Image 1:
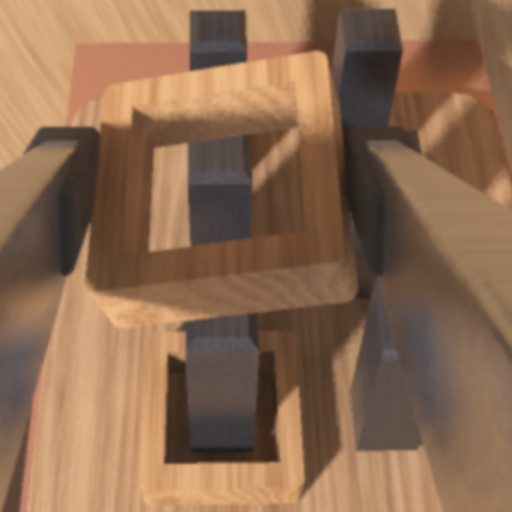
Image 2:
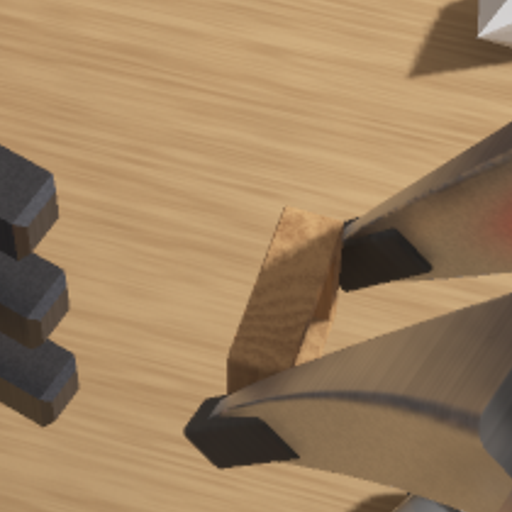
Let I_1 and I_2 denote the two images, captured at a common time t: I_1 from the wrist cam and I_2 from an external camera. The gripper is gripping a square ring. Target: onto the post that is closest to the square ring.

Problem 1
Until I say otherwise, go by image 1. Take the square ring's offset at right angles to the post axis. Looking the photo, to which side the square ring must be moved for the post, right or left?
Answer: Left
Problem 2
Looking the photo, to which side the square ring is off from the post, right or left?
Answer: Right
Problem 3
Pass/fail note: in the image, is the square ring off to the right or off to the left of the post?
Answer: Off to the right
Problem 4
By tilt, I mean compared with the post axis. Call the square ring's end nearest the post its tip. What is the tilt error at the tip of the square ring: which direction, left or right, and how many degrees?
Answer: Right, 14°
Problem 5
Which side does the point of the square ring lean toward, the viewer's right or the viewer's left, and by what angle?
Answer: The viewer's right, 14°
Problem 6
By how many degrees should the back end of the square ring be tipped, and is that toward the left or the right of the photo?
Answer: 14°, toward the right.
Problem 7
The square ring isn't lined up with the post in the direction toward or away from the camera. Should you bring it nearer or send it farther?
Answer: Farther
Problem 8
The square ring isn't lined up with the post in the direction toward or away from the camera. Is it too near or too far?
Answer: Too near
